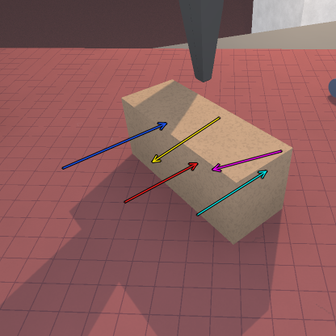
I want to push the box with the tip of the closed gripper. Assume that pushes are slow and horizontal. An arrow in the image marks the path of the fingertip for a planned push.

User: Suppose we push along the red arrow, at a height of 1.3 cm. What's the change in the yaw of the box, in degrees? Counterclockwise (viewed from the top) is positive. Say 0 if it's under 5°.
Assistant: 0

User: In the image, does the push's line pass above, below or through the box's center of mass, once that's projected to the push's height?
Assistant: Through it

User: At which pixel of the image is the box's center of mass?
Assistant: [198, 151]

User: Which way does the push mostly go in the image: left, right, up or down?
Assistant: right

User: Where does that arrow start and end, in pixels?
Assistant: From [125, 201] to [196, 163]
